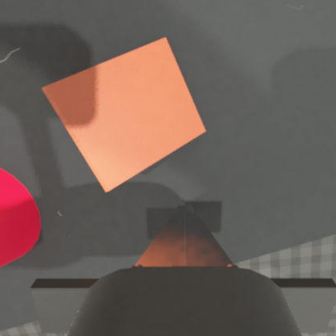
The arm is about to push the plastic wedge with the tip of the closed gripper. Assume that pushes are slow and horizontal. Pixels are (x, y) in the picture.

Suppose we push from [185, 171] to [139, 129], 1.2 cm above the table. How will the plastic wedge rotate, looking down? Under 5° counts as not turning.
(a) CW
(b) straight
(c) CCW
b
